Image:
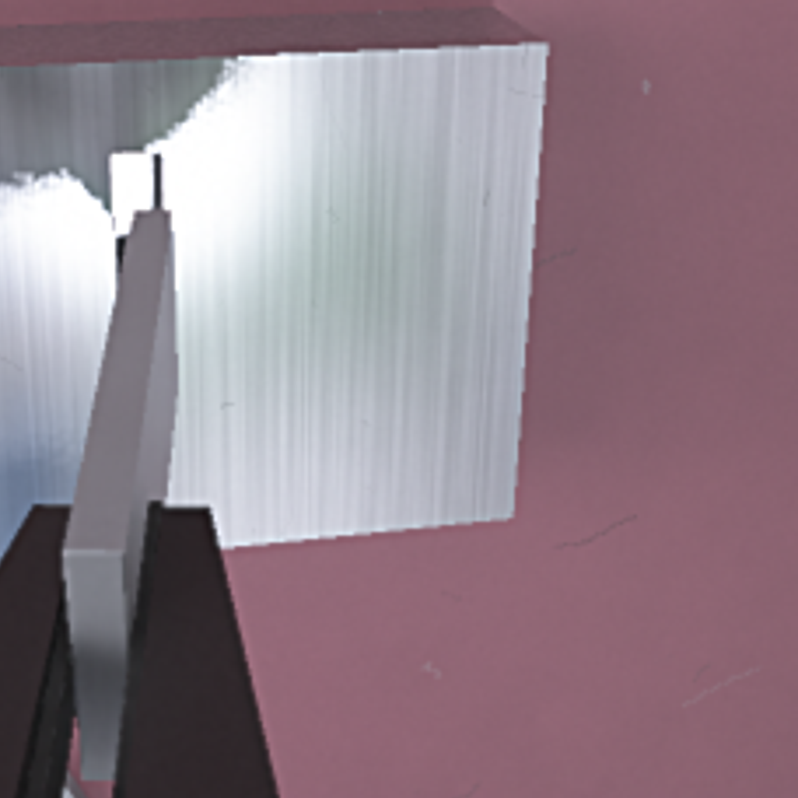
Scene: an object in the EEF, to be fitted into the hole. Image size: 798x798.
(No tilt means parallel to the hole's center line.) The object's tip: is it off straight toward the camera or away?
Toward, by 5.4°.
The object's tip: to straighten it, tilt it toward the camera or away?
Away, by 5.4°.
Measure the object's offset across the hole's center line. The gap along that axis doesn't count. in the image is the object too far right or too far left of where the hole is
too far right
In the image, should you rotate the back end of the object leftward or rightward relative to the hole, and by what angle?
Rightward, 9.9°
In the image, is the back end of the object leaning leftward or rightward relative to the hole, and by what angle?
Leftward, 9.9°
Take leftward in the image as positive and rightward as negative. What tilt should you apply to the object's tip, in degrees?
9.9°
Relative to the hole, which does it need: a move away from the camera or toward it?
away
